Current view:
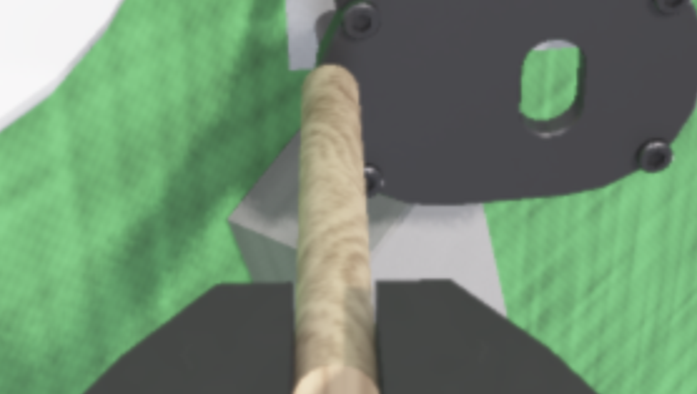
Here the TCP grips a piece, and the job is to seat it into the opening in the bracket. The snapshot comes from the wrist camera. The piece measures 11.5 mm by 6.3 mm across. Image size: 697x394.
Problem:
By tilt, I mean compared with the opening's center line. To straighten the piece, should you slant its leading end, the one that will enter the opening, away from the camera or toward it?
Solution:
toward

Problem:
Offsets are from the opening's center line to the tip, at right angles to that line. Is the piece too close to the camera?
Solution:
Yes.

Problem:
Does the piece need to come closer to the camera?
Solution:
No.

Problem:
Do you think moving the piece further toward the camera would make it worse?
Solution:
Yes

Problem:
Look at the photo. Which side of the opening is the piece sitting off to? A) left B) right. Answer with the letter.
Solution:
A
